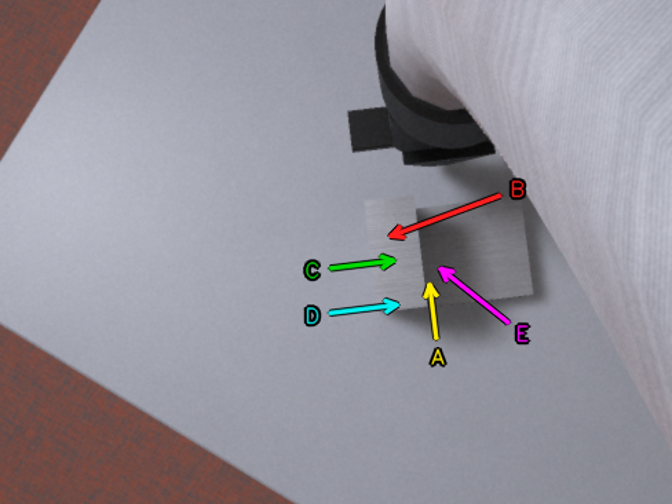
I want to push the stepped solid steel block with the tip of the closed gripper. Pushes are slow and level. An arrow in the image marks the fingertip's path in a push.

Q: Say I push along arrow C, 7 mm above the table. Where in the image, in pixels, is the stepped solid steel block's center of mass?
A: (425, 256)

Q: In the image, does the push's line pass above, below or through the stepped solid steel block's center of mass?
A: Through it

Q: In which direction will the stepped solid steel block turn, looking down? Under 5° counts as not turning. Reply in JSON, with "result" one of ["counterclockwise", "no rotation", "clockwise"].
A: {"result": "no rotation"}
